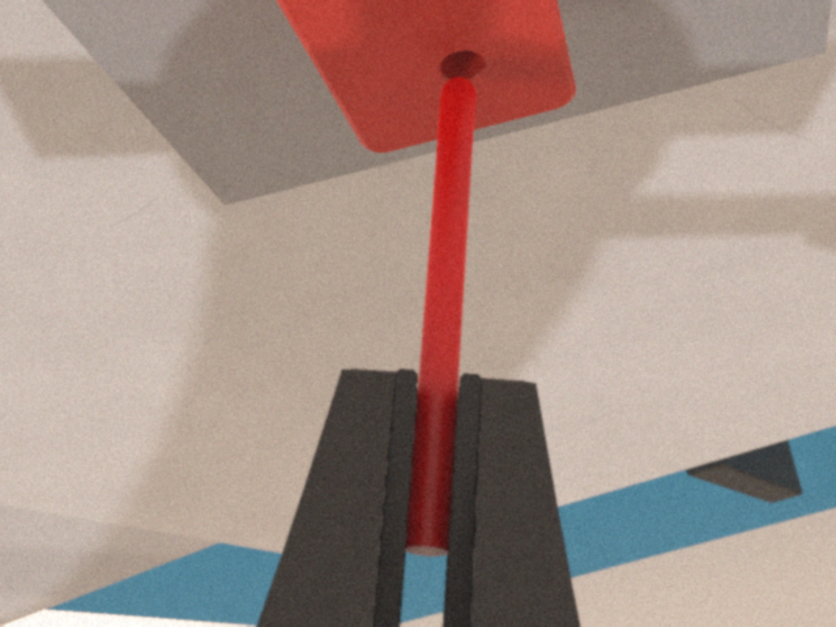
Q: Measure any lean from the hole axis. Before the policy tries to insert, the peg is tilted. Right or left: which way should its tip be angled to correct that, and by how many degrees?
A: Left, 10 degrees
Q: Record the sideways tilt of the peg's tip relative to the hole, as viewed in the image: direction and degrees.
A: Right, 10°
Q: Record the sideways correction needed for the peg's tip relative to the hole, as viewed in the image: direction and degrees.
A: Left, 10°
